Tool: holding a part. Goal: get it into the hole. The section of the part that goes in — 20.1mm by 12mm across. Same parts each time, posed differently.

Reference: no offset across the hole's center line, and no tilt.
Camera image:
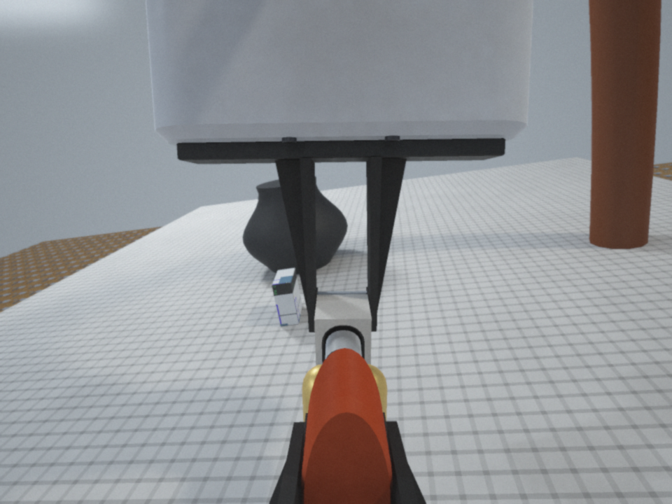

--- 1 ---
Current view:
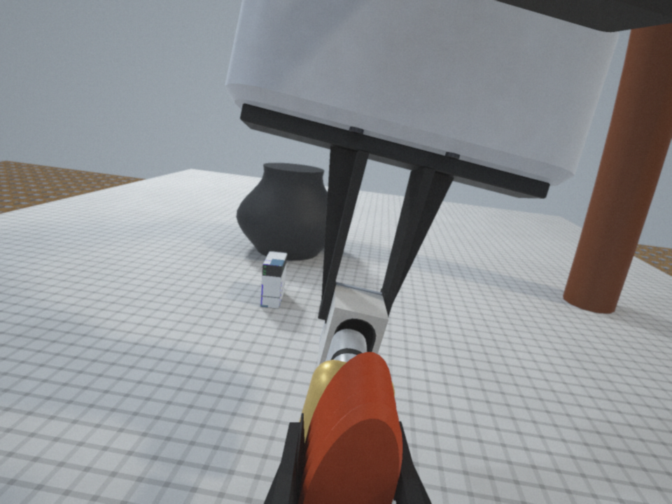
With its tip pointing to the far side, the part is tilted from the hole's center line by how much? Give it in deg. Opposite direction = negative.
-1
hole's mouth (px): (351, 347)

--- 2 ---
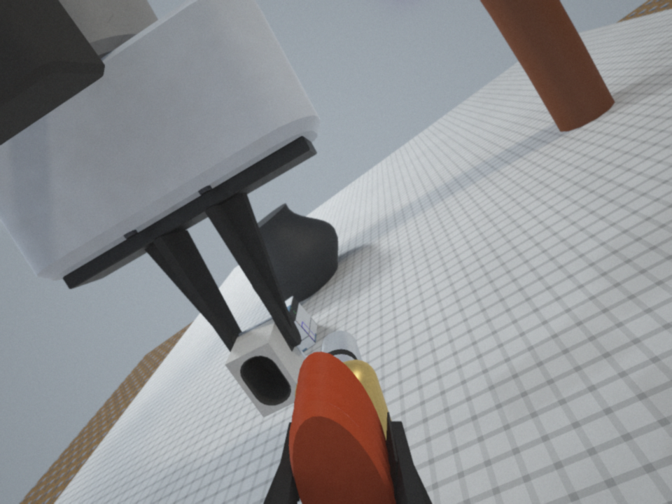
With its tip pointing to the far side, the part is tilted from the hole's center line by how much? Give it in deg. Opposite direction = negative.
0
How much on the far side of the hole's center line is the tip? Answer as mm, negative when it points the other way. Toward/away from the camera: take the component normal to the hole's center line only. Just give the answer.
-21.4
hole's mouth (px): (265, 381)

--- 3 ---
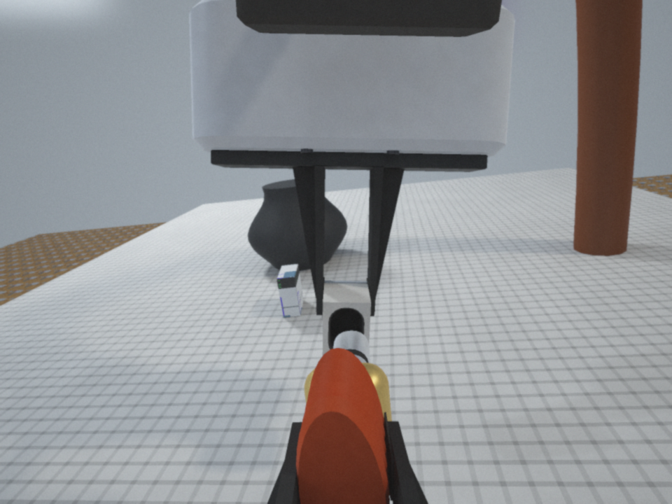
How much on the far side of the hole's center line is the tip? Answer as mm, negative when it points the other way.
-5.3
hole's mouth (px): (346, 333)
